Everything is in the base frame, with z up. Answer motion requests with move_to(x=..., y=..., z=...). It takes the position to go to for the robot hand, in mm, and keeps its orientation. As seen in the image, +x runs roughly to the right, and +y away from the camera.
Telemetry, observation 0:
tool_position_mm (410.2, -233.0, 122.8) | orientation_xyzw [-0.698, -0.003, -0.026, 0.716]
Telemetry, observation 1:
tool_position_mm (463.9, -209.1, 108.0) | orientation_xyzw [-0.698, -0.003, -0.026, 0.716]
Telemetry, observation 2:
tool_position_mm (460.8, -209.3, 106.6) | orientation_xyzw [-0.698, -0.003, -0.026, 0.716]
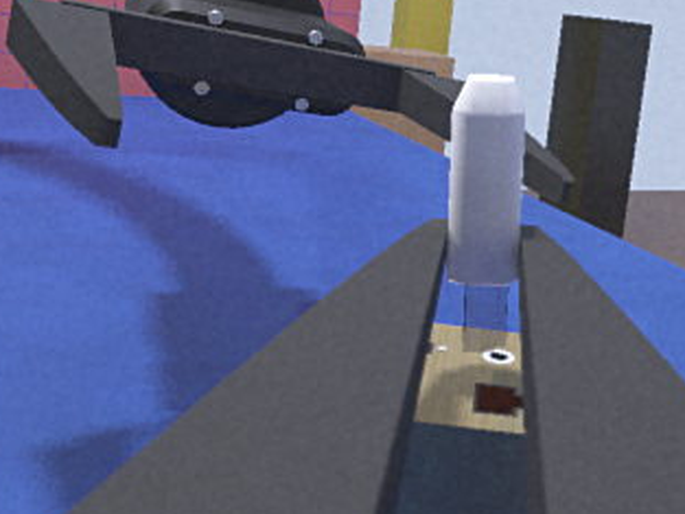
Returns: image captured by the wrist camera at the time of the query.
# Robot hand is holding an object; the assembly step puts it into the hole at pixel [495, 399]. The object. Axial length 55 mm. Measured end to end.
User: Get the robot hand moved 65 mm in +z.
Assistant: move_to(x=460.8, y=-209.3, z=171.6)

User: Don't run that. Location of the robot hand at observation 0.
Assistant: (410.2, -233.0, 122.8)
